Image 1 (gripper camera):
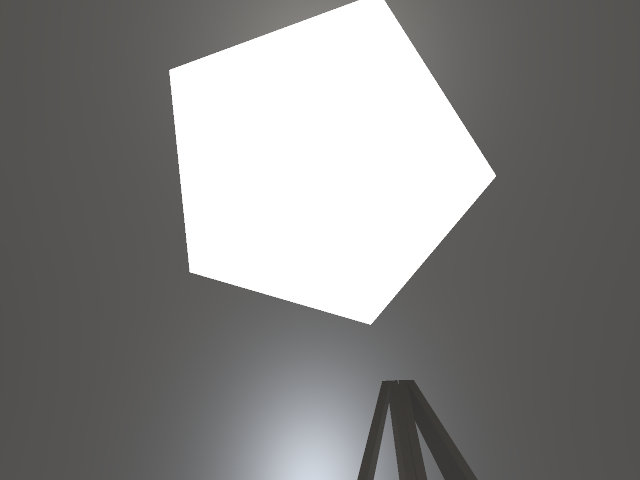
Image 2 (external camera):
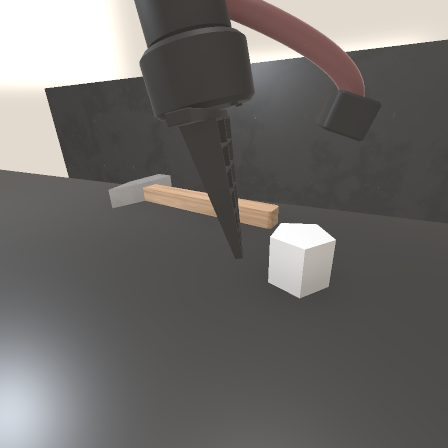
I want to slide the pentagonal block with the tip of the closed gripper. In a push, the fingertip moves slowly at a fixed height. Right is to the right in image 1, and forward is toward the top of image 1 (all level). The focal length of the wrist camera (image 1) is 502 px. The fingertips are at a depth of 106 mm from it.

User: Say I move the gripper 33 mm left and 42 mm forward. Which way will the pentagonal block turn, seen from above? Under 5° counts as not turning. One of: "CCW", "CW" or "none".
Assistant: CW

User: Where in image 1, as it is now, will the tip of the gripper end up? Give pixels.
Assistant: (231, 195)

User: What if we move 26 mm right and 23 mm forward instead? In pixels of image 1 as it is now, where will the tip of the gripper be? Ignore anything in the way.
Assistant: (534, 294)

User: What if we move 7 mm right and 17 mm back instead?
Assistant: (423, 455)

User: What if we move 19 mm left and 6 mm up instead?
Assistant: (305, 407)

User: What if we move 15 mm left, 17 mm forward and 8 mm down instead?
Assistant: (324, 302)
